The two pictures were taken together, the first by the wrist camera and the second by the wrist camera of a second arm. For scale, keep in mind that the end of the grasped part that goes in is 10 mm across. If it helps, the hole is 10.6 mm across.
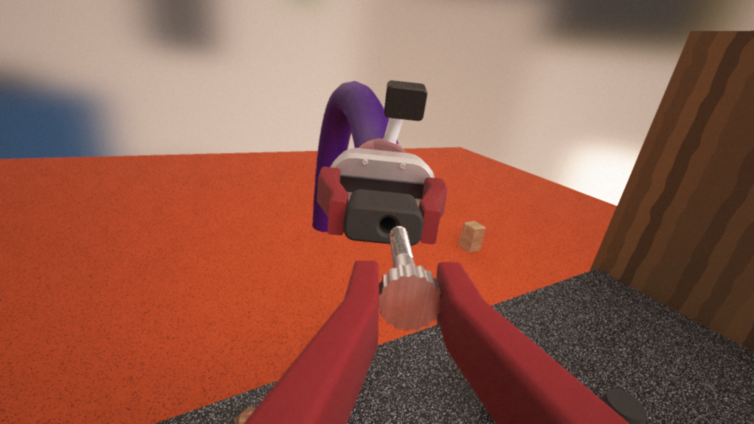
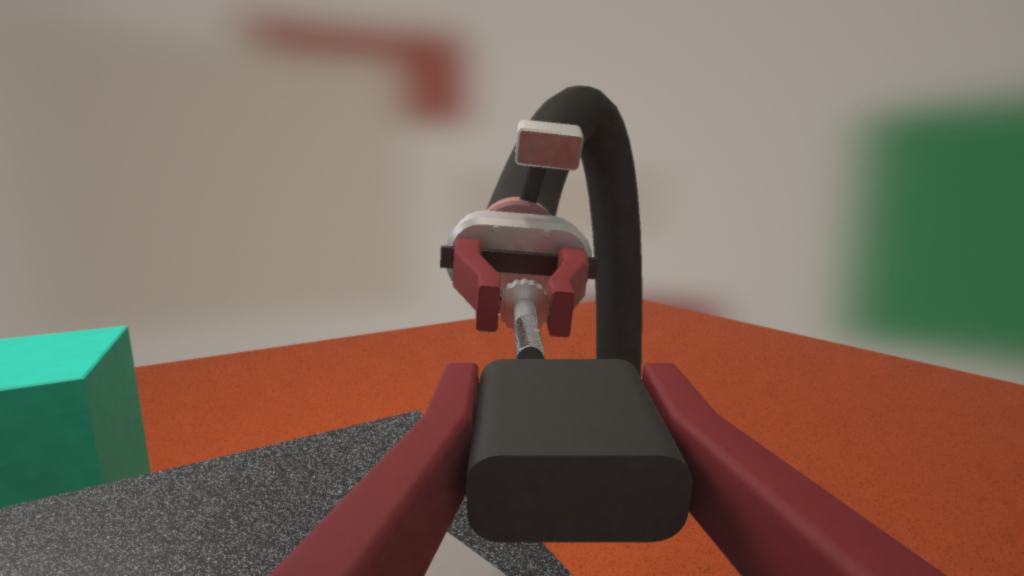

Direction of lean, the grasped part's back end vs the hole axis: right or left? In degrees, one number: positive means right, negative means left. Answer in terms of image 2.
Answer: -1
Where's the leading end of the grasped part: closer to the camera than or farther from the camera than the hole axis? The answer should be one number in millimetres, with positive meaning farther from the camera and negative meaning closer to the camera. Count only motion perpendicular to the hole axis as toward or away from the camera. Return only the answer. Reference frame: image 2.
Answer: -2
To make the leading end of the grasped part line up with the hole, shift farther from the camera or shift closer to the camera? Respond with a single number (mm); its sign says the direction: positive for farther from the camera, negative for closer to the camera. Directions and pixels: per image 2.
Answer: +2
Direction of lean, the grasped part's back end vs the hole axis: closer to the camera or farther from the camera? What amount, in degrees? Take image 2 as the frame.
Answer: 3° farther
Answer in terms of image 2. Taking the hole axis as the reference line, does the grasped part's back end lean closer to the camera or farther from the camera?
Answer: farther
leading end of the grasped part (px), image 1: (398, 234)
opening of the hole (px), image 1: (388, 226)
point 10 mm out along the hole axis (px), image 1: (388, 231)
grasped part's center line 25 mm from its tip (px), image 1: (401, 254)
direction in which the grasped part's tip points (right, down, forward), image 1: [0.00, -0.32, 0.95]
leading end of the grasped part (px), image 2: (530, 359)
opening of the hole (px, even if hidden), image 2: (549, 388)
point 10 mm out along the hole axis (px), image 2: (547, 372)
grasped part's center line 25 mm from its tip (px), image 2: (527, 333)
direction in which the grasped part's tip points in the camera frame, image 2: [0.01, 0.26, -0.97]
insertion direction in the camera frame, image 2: [0.00, 0.31, -0.95]
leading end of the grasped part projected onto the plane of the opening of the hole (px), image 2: (532, 384)
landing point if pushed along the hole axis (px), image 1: (397, 224)
